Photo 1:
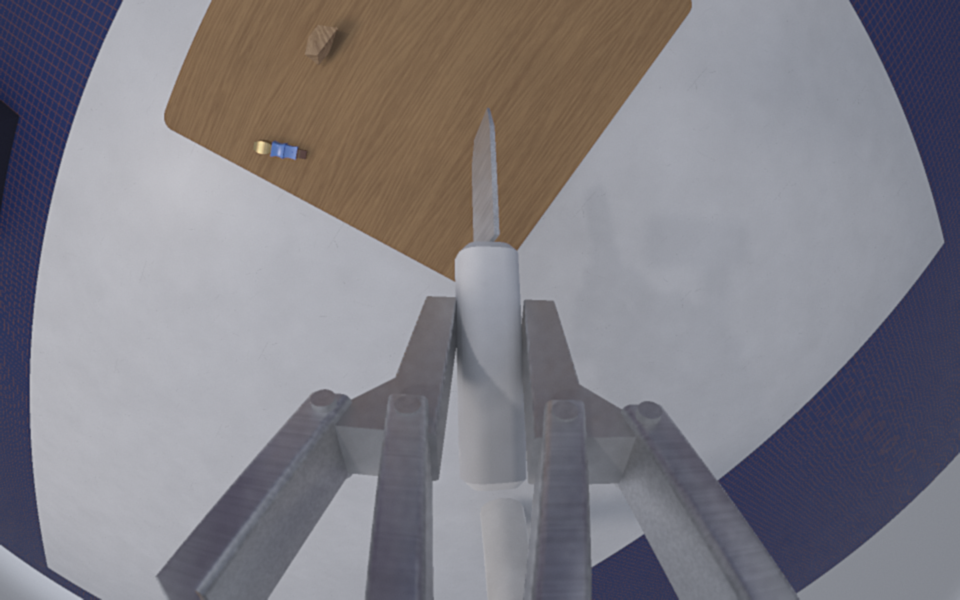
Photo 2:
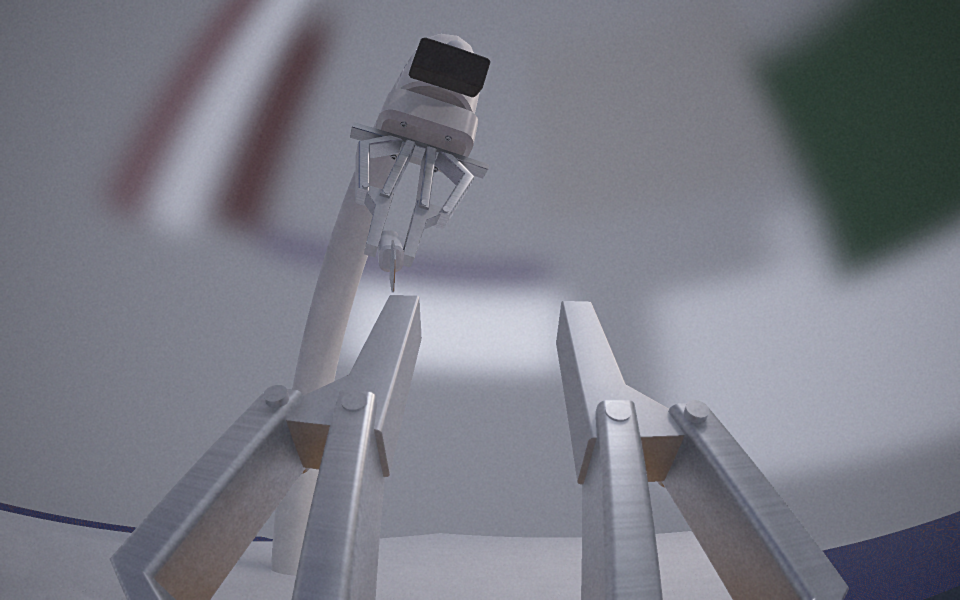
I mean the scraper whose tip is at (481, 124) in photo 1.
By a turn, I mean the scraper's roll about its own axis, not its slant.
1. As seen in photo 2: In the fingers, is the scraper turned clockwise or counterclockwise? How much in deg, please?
13° counterclockwise

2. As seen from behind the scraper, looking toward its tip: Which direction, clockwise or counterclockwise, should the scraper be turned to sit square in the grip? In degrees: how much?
13° counterclockwise

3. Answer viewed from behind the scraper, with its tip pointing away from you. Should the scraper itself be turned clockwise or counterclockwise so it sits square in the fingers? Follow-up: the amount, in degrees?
13° counterclockwise

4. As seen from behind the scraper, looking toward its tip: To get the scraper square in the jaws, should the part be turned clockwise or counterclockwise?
Counterclockwise
